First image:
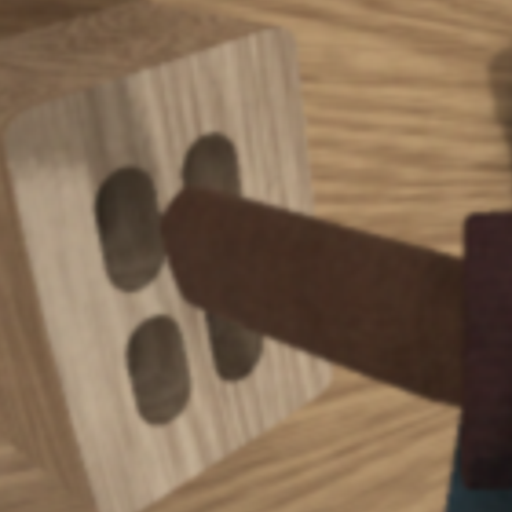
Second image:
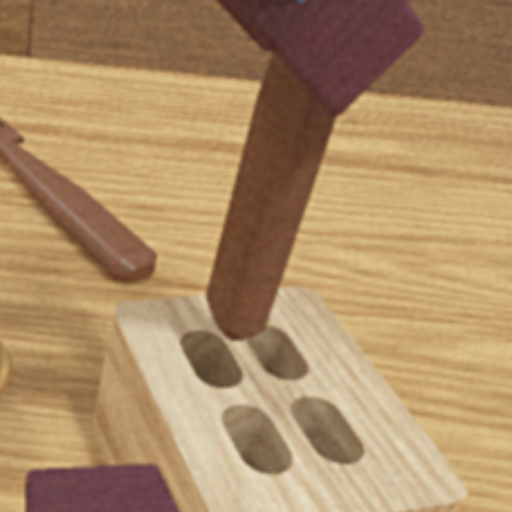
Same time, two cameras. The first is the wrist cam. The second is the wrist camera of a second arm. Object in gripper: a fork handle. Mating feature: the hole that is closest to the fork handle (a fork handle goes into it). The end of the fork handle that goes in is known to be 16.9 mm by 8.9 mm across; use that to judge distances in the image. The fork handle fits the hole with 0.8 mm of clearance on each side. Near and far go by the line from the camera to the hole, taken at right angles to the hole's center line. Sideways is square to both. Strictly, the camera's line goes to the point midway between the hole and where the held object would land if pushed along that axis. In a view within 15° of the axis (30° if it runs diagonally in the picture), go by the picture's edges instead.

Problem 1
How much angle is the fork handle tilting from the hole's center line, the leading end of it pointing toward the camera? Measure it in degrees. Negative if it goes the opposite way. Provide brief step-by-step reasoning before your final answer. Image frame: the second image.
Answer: If it were straight, the fork handle would be seen about 53° from end-on
It's seen about 56° from end-on
Its back end leans 56 - 53 = 3° away from the camera, so its leading end points toward the camera
=> 3
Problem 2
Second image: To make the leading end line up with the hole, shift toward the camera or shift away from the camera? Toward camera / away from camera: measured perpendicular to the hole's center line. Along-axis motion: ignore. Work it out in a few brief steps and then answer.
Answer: The second image: leading end at [230, 326], hole at [210, 358]
The first image: leading end at [179, 239], hole at [130, 230]
Let g be the gap along the axis, d the offset away from the second image's camera, and s the offset to the right in the second image
s ≈ 1.7 mm
In the second image it looks 7.3 mm out along the axis: 0.78 g + 0.63 d = 7.3
In the first image it looks -1.6 mm across the axis (down is positive): -0.99 d - 0.13 s = -1.6
Solving: g = 8.2 mm, d = 1.4 mm
=> Toward
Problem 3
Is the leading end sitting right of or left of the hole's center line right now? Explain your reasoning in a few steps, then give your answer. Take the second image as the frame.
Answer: Leading end at [230, 326], hole at [210, 358]
Gap along the axis ≈ 8.3 mm
Pushed straight in, it lands at [220, 356]
Its miss has a component of 8.2 px right
Scale that way ≈ 4.84 px/mm
Offset = 8.2 / 4.84 = 1.7 mm
=> Right
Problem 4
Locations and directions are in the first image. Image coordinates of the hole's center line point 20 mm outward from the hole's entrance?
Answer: [224, 272]
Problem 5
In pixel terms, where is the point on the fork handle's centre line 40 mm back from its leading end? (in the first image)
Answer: [412, 320]
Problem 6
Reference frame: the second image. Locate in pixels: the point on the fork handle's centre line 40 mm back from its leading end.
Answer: [287, 133]
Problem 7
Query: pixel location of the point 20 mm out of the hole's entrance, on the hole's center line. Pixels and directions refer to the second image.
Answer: [235, 280]
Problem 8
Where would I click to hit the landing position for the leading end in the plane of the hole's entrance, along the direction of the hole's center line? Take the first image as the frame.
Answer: [143, 223]
